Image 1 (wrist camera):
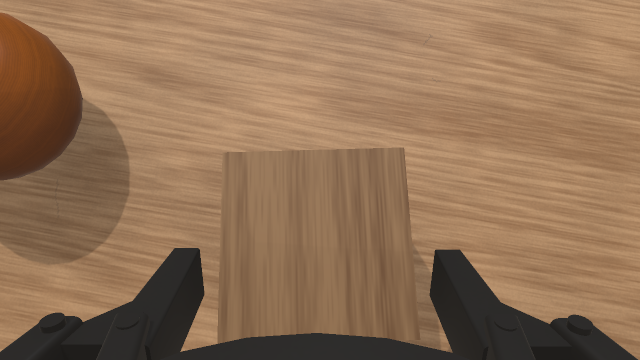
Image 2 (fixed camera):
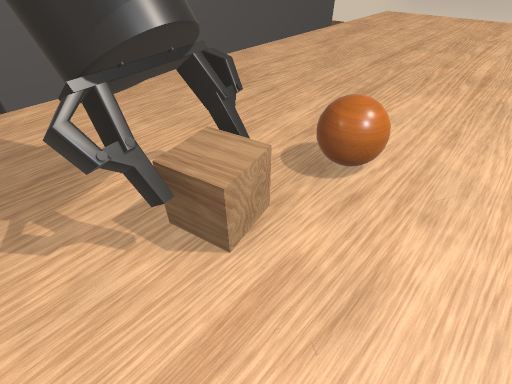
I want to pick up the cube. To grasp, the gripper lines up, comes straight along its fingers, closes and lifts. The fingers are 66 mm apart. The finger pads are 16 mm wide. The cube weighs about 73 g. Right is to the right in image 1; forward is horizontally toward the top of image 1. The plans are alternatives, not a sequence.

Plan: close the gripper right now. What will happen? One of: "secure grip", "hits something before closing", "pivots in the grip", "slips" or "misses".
secure grip

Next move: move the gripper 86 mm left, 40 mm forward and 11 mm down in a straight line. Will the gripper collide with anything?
Yes

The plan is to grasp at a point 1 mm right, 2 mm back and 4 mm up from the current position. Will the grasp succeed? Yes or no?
Yes
